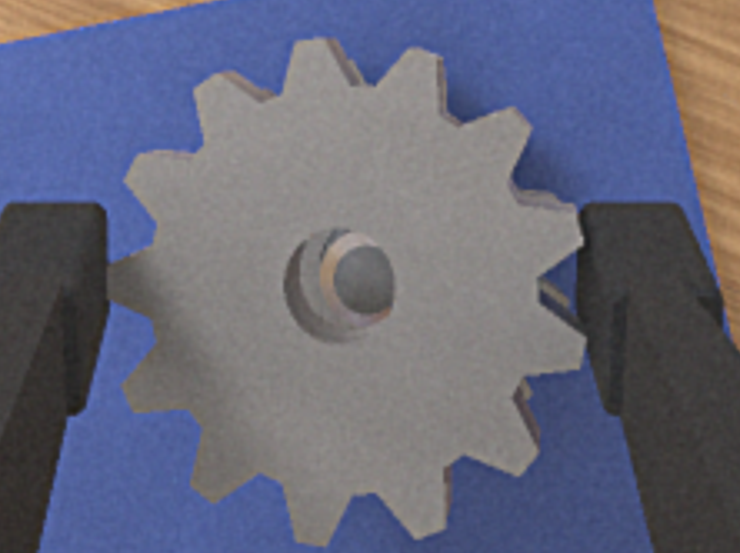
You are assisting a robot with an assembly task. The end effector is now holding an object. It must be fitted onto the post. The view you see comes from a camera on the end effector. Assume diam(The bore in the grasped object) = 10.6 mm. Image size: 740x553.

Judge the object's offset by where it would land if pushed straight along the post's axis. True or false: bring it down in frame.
True

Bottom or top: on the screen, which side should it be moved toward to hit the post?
bottom

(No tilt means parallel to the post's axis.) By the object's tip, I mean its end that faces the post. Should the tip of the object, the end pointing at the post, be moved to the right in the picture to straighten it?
No

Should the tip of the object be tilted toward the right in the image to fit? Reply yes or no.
no

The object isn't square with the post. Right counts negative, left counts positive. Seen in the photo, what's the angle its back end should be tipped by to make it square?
-7°

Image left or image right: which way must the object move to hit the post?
Image right
